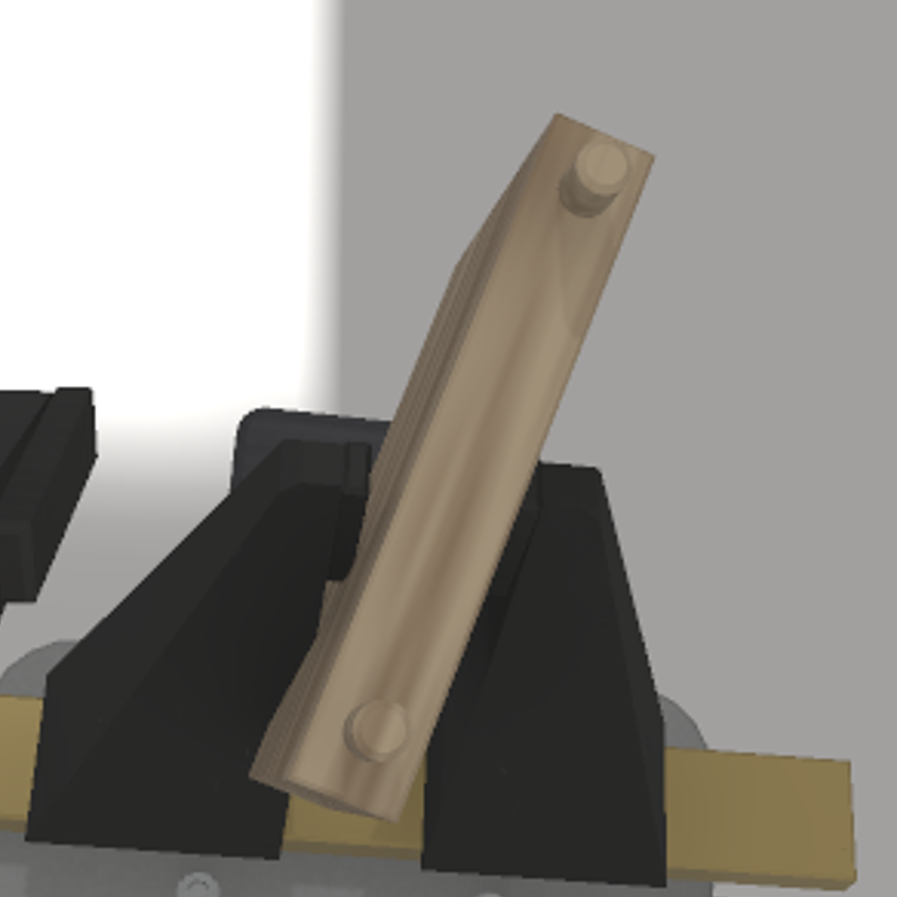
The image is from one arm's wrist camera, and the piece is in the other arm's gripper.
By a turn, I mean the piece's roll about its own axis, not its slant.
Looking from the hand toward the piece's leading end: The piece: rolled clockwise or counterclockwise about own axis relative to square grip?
Counterclockwise
